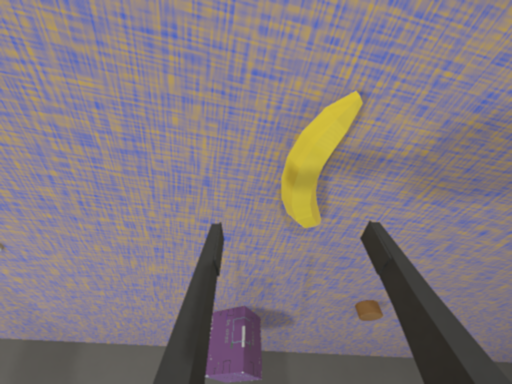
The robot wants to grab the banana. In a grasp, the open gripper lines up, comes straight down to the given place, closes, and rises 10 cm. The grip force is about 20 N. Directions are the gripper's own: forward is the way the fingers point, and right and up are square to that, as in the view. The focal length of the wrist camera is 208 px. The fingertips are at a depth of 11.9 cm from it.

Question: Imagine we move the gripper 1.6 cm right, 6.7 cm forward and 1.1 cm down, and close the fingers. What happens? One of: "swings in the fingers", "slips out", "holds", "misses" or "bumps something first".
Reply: holds

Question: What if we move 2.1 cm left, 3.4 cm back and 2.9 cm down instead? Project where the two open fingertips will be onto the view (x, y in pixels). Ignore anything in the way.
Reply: [183, 314] and [332, 313]
